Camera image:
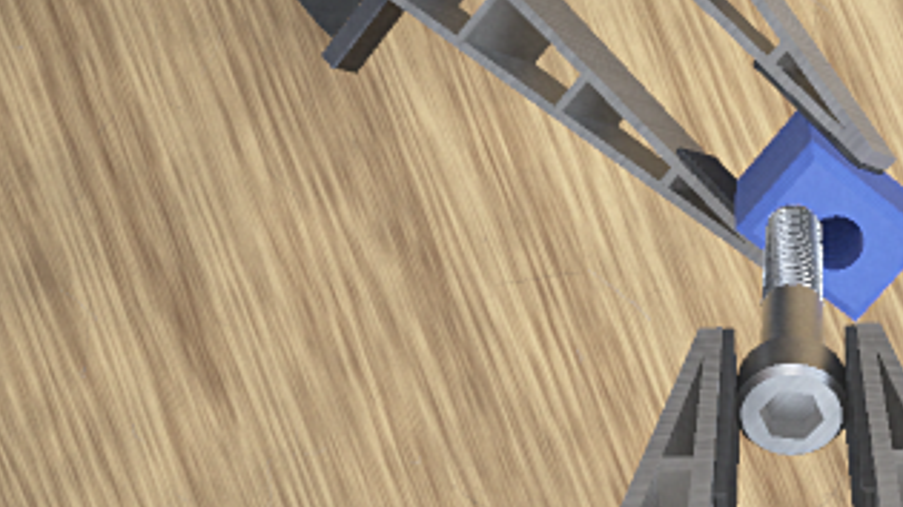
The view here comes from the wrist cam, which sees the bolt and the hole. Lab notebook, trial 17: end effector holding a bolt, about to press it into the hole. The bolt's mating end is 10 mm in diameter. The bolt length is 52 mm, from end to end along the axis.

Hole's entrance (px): (835, 243)
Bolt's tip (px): (793, 227)
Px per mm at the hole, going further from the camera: 4.9
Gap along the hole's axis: 11.7 mm
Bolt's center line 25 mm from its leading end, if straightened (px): (800, 278)
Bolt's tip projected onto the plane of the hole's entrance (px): (790, 208)
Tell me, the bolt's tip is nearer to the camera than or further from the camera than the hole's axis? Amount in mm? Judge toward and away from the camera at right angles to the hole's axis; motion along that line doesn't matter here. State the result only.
8.6 mm nearer
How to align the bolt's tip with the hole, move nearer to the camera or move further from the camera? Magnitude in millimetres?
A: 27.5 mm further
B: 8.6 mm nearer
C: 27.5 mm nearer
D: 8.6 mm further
D
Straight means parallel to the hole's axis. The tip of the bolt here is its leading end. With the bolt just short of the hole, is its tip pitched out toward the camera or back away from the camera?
Out toward the camera
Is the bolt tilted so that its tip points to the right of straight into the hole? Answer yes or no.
yes
